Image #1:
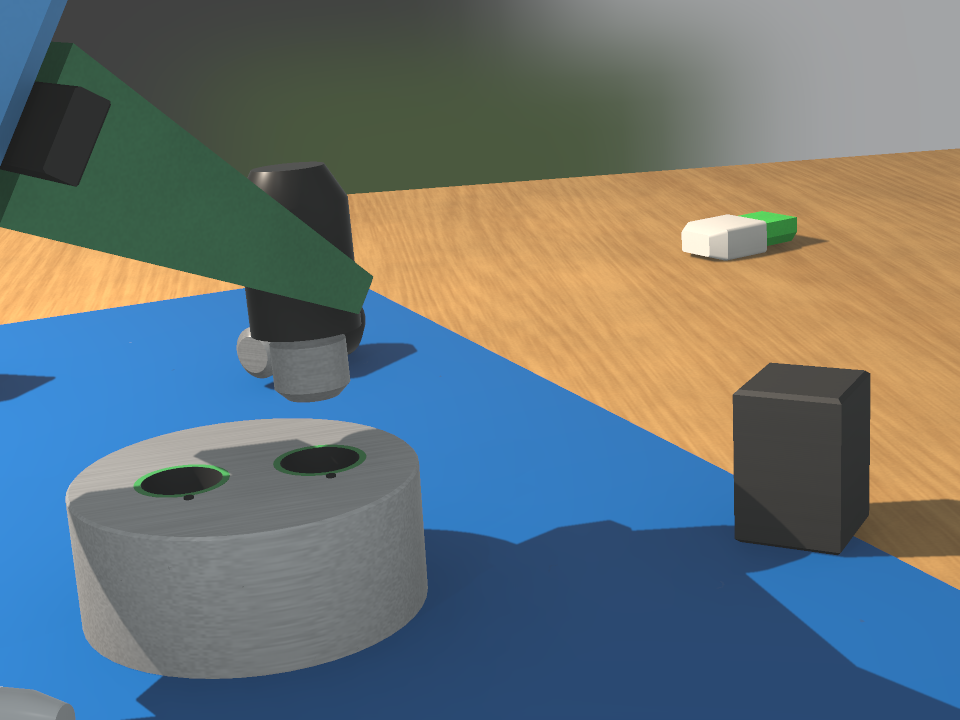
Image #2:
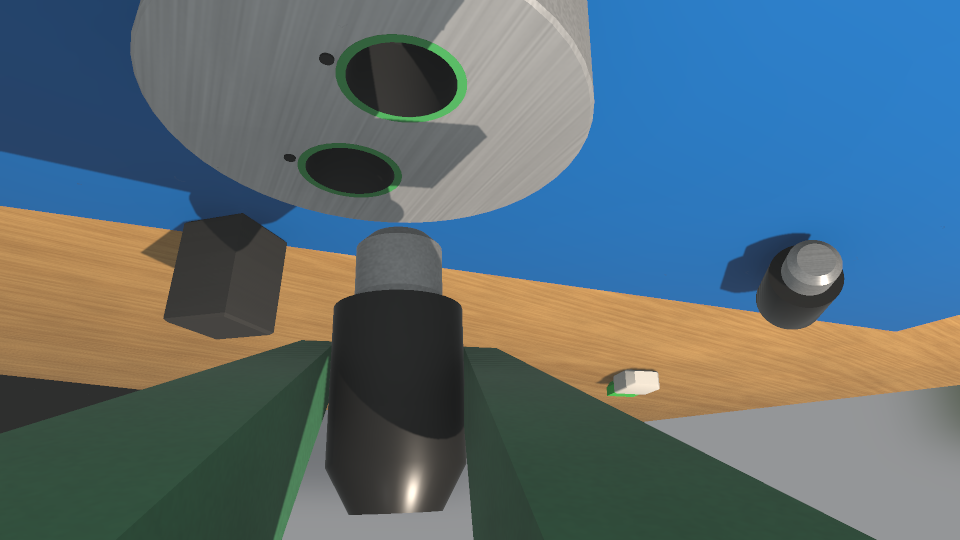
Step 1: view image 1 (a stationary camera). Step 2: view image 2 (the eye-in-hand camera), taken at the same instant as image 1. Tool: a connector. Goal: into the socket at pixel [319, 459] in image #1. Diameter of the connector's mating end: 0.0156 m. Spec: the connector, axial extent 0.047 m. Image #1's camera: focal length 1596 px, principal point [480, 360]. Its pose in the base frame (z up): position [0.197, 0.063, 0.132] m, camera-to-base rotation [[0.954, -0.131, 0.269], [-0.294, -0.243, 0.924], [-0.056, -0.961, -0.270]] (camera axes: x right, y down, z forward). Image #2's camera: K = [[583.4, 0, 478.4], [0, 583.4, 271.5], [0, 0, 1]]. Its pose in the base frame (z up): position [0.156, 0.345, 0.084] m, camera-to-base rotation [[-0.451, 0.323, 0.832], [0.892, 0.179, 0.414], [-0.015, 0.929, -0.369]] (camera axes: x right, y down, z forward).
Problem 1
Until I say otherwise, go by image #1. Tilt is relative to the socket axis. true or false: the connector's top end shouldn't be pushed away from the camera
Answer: true
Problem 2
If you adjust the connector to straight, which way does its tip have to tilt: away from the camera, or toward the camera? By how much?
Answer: Away from the camera, 3 degrees
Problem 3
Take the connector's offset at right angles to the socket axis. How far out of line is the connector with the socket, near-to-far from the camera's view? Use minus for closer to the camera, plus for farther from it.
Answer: +11.0 mm
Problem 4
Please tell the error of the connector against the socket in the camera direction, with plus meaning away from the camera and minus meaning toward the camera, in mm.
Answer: +11.0 mm
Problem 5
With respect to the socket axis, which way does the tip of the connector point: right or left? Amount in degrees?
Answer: right, 1 degree
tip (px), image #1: [313, 395]
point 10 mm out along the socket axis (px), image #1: [315, 412]
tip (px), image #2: [399, 239]
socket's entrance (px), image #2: [350, 172]
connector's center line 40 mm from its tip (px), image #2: [396, 464]
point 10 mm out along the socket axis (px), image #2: [345, 221]
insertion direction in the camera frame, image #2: [0.01, -0.93, 0.37]
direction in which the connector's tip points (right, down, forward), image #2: [-0.04, -0.93, 0.36]
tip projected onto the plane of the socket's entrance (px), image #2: [403, 190]
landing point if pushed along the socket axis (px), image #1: [317, 443]
